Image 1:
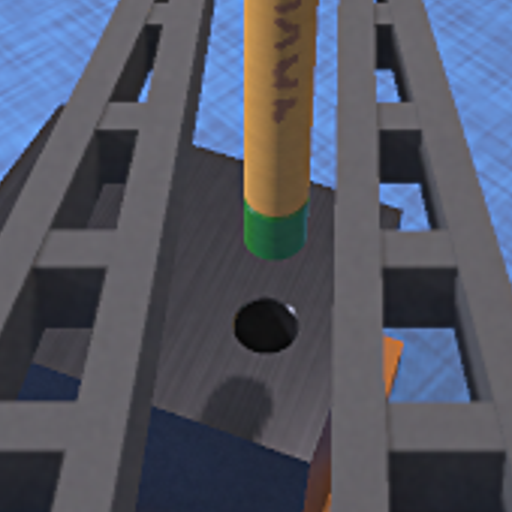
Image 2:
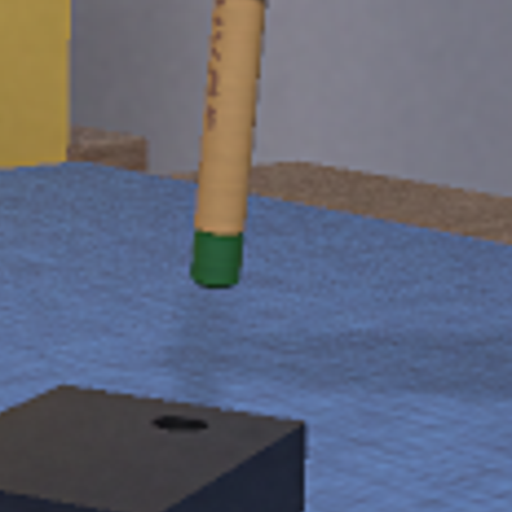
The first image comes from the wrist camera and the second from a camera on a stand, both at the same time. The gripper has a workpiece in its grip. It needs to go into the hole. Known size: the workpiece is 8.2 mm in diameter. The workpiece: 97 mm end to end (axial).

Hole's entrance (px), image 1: (266, 325)
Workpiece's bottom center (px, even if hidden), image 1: (275, 238)
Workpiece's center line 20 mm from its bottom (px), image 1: (277, 133)
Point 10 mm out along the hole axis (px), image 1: (270, 279)
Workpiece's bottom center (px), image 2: (214, 284)
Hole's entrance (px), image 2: (179, 423)
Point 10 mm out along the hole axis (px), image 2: (181, 365)
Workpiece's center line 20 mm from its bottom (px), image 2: (225, 166)
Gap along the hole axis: 24 mm
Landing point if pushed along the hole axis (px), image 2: (209, 425)
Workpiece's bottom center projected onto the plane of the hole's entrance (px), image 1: (263, 355)
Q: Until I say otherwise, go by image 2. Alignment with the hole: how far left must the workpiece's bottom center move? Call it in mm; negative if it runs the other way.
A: 5
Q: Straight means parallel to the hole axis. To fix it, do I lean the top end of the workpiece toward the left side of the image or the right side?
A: Left side
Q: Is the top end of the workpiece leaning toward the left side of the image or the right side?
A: Right side
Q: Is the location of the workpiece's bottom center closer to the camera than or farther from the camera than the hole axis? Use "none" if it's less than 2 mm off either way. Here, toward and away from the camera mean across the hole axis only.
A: none
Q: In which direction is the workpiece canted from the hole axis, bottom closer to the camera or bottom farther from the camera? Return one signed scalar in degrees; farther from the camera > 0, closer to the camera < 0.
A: 3
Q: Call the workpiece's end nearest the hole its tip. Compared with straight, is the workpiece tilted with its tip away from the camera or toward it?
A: It's tilted with its tip away from the camera.
